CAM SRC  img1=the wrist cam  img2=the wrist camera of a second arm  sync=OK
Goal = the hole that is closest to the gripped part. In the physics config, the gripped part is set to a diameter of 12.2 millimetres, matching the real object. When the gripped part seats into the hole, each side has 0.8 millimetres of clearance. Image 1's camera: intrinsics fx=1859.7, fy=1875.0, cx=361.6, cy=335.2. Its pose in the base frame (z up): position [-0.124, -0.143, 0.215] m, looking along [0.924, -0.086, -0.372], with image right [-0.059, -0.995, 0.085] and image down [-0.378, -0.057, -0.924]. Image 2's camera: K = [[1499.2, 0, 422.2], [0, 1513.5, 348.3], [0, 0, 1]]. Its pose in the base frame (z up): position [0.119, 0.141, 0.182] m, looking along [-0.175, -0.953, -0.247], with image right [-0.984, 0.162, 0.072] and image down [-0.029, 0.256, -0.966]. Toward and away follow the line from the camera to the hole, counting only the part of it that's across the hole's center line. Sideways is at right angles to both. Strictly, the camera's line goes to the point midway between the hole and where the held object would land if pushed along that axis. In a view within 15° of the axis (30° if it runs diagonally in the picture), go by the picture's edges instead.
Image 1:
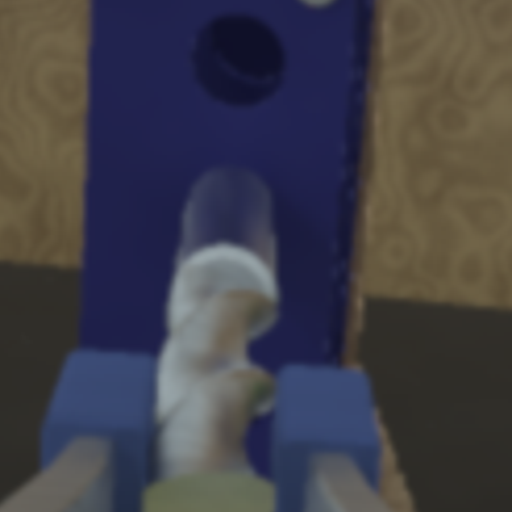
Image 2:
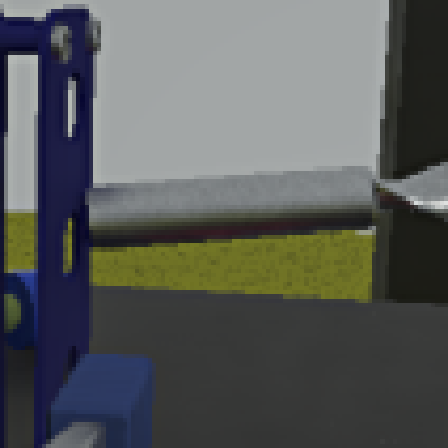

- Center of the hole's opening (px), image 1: x=226, y=237
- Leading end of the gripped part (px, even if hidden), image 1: x=230, y=206
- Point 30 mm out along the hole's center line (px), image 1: x=187, y=310
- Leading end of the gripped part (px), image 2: x=84, y=218
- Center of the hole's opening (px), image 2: x=73, y=247
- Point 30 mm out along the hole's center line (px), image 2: x=231, y=258
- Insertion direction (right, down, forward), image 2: [-1.00, -0.07, -0.02]
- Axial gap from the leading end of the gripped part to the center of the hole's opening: 2 mm
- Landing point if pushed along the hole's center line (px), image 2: x=74, y=218
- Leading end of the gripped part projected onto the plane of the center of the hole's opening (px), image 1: x=232, y=202
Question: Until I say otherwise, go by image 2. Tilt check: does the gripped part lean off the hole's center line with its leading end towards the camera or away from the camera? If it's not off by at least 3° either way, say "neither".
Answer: Towards
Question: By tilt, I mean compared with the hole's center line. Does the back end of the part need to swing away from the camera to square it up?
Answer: No
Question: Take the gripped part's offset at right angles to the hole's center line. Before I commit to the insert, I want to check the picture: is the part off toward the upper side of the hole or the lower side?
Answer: It's off toward the upper side in the picture.
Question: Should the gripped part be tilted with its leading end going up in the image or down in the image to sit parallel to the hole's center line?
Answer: Up
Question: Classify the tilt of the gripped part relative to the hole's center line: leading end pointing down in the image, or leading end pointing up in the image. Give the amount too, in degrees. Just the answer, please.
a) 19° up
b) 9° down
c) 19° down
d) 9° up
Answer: b
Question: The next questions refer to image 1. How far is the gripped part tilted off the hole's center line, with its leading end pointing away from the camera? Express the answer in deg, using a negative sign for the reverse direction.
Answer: 10
